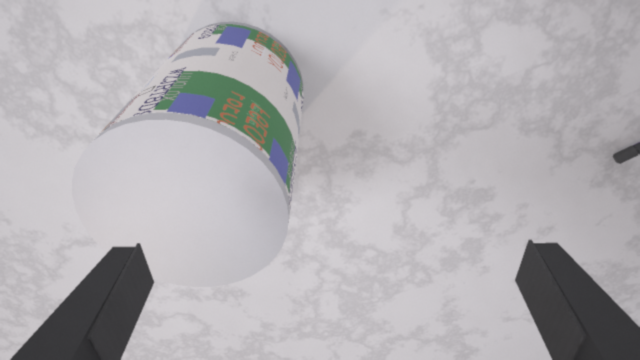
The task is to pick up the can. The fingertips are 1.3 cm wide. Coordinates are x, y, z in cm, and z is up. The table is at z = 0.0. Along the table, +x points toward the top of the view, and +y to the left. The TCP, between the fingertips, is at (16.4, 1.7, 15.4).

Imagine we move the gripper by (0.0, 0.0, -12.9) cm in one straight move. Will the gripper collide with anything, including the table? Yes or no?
Yes
